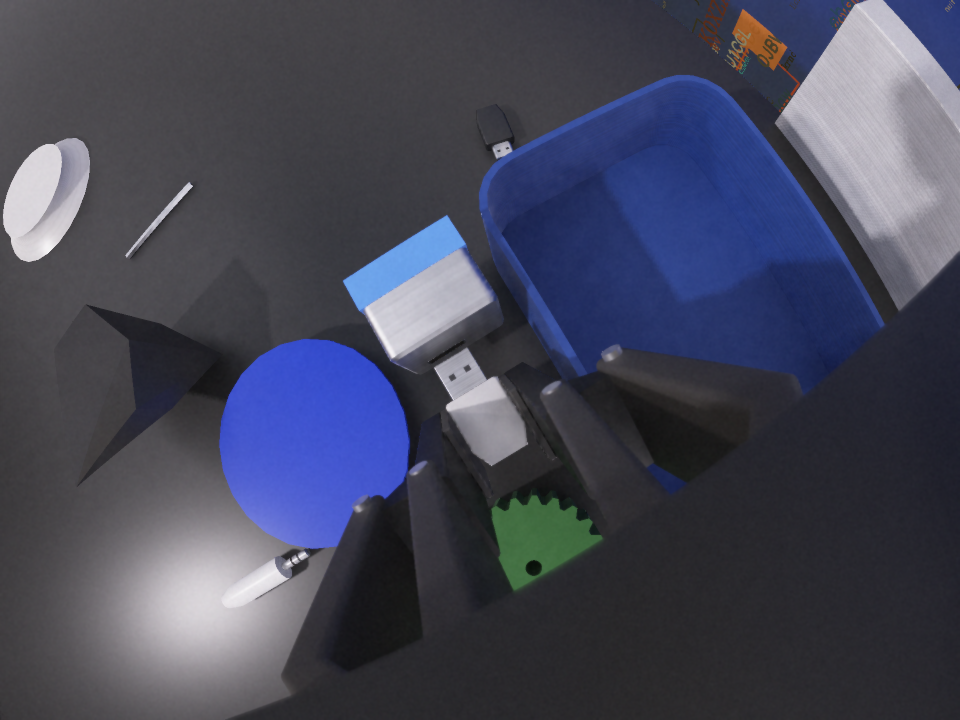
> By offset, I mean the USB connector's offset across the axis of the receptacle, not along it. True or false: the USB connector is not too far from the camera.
True
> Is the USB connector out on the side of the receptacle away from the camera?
No
